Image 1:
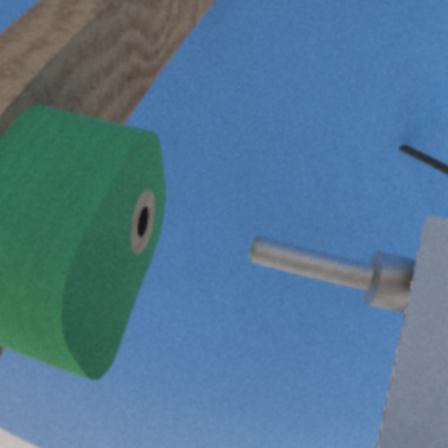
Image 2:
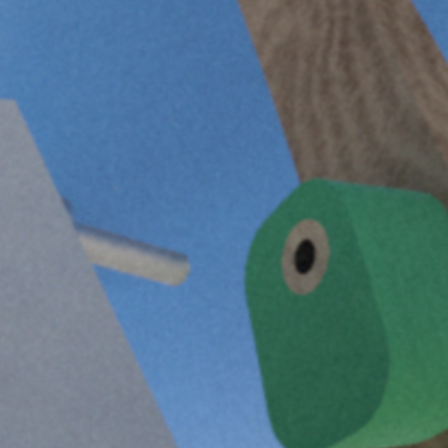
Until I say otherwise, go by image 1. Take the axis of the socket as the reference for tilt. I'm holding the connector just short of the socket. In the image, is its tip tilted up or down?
Up

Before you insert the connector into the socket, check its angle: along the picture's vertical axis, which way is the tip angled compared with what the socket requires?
Up

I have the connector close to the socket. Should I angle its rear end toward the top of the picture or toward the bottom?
Top

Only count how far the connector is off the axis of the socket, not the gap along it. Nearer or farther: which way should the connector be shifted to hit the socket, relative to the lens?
Farther

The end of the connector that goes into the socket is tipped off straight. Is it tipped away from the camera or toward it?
toward
